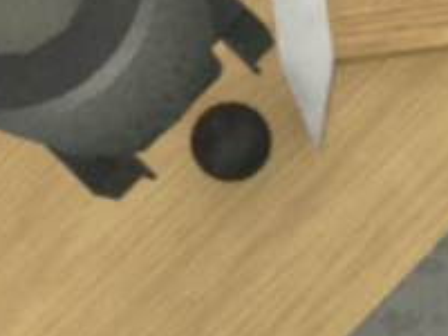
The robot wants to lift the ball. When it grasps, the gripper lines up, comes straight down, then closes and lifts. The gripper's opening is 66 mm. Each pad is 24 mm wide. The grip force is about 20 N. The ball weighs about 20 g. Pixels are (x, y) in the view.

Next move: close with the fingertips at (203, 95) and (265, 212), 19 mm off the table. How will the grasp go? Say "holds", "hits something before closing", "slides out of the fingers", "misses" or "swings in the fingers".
holds
